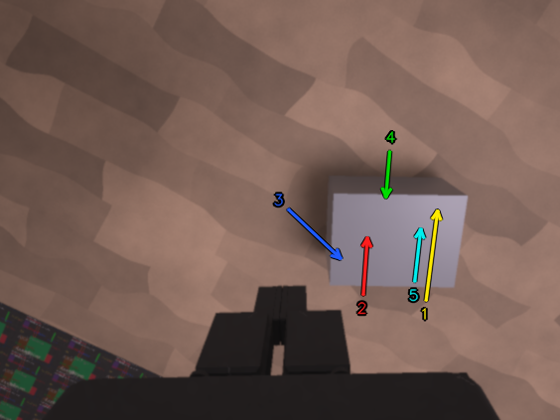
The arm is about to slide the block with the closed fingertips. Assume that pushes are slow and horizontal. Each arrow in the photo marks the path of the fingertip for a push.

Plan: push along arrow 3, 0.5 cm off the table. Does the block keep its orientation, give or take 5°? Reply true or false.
false
